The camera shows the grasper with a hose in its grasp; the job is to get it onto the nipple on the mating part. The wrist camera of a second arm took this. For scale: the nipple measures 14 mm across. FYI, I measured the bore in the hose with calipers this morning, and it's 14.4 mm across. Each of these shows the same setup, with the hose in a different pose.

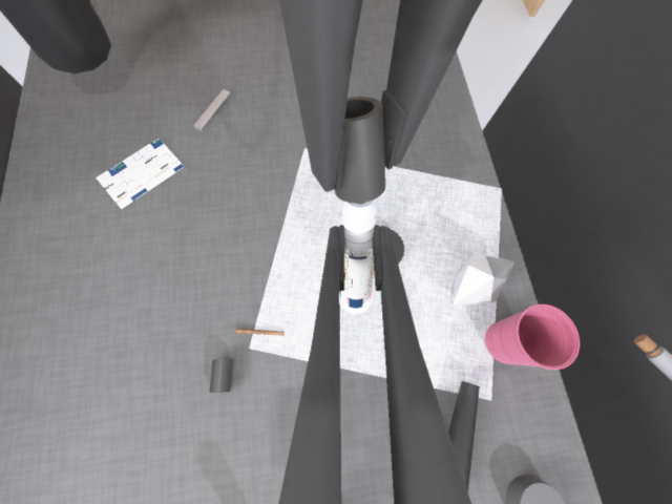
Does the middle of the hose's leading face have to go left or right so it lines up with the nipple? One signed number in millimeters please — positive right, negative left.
0

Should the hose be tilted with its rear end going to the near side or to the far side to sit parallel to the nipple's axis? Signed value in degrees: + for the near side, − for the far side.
9

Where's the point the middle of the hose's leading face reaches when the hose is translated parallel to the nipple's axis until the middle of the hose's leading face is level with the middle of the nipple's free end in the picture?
[359, 197]

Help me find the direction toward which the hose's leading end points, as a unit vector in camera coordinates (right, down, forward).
[0.14, 0.71, 0.69]

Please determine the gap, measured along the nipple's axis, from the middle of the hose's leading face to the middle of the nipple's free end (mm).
5

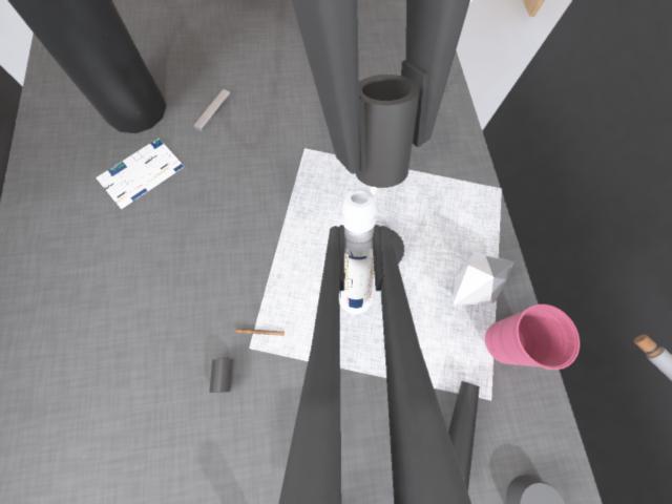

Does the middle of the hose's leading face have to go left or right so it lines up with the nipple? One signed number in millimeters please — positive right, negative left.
-7

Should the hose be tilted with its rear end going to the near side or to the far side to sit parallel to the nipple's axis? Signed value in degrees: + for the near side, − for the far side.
2

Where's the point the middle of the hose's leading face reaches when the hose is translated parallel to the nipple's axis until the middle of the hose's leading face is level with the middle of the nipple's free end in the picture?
[379, 194]

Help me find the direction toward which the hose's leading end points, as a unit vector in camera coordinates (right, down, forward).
[0.05, 0.63, 0.77]

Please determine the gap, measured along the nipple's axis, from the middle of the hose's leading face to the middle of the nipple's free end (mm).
11
